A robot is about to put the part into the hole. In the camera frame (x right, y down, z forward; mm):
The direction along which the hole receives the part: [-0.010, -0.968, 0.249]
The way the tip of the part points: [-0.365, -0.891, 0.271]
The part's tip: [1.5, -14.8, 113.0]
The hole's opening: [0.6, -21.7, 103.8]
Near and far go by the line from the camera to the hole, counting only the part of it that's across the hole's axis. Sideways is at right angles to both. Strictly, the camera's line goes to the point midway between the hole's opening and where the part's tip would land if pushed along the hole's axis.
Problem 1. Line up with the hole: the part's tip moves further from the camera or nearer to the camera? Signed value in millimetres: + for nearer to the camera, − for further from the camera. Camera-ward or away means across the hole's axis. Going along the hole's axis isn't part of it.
10.7
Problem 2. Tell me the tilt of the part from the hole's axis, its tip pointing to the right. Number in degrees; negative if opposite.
-21
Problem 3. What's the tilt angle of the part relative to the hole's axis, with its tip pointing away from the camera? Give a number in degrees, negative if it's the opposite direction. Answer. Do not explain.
2
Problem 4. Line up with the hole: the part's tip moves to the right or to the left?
left
